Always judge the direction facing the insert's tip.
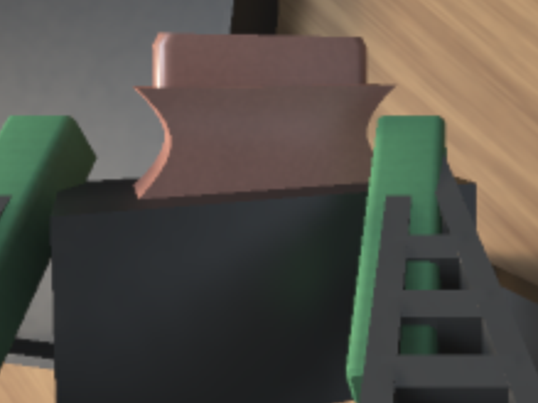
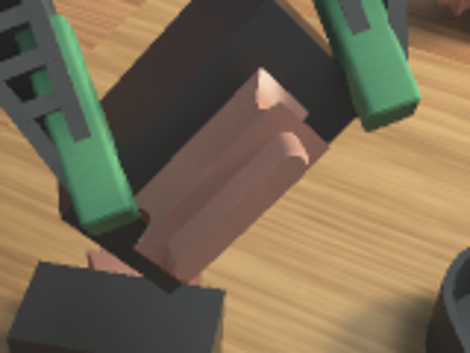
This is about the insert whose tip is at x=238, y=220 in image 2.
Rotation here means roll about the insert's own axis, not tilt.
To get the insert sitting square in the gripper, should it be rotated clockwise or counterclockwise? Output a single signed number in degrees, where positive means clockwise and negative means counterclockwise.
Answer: 27

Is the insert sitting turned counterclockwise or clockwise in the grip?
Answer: Counterclockwise
